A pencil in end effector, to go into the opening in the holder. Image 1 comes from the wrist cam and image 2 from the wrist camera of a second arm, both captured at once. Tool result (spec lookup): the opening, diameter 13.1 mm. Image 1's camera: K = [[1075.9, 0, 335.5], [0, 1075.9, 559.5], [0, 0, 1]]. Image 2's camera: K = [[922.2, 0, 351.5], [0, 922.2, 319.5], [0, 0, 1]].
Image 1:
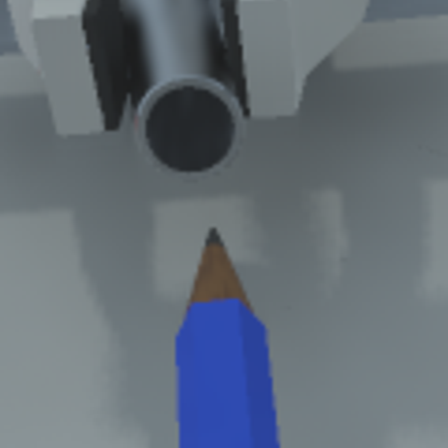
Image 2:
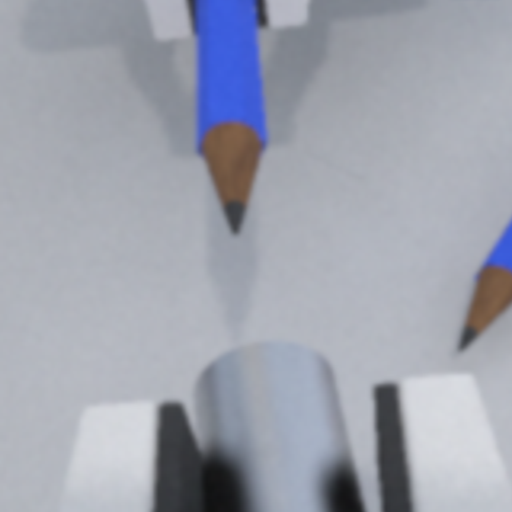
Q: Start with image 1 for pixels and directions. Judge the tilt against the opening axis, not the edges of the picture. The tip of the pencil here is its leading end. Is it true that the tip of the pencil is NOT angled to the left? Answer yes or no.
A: yes
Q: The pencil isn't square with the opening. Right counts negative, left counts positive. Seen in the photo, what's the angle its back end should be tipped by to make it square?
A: -4°
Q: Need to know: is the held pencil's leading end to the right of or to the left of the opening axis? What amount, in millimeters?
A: 0 mm
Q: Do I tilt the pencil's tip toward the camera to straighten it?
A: No.
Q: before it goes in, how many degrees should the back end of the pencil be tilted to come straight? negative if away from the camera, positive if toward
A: +3°
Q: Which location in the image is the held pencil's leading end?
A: [213, 231]
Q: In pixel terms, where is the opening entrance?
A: [190, 130]
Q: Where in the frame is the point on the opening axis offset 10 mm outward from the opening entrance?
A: [197, 164]
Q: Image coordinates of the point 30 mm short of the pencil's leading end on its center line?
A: [224, 387]
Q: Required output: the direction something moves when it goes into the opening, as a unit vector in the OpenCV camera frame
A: [-0.18, -0.73, 0.65]
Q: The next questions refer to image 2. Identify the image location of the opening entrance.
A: [264, 387]
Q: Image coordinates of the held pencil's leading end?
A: [235, 232]
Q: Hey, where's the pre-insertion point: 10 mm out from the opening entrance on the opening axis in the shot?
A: [253, 324]
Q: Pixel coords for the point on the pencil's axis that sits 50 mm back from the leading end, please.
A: [227, 52]
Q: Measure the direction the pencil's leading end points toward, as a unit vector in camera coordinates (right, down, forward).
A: [0.12, 0.69, -0.72]
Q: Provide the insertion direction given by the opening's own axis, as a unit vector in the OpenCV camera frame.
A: [0.19, 0.71, -0.68]
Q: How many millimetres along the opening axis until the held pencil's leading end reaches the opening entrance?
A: 27 mm
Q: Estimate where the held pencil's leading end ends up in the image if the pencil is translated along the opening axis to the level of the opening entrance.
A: [261, 388]
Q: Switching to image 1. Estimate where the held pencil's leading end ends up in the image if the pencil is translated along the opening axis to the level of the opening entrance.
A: [192, 131]
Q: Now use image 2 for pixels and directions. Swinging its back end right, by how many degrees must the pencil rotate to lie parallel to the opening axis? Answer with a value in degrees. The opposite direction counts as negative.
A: -4
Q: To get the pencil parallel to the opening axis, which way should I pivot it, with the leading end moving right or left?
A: right
